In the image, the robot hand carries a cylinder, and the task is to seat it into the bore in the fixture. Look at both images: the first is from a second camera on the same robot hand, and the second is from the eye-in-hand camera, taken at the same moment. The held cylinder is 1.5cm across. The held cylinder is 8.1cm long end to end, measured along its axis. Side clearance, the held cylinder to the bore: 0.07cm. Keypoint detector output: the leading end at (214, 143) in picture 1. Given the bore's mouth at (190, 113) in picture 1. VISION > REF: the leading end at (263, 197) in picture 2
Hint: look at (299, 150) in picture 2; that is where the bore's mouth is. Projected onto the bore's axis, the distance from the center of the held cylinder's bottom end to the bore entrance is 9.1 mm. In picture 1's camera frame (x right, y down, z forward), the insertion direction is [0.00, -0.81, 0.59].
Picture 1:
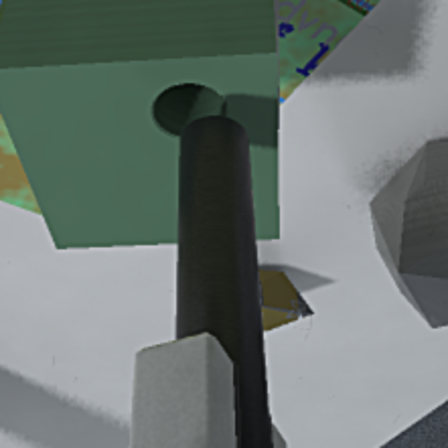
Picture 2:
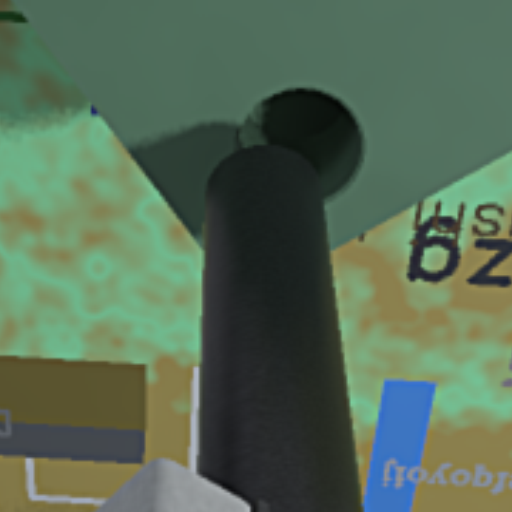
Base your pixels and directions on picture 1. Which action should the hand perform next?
Swing the cylinder's back end 6 degrees further from the camera, pivoting on its leading end. Move the cylinder 5 mm to the left. Then slide it straight in.
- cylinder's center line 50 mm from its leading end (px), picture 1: (219, 334)
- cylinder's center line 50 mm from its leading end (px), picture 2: (277, 482)
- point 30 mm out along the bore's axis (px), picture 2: (305, 259)
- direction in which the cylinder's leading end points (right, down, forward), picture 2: [0.00, -0.65, 0.76]
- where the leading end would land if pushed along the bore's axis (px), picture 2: (264, 167)
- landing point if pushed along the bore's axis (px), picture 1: (214, 113)
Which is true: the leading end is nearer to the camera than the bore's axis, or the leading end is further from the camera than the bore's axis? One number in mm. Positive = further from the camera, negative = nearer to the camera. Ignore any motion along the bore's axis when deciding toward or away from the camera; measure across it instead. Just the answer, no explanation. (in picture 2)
+2
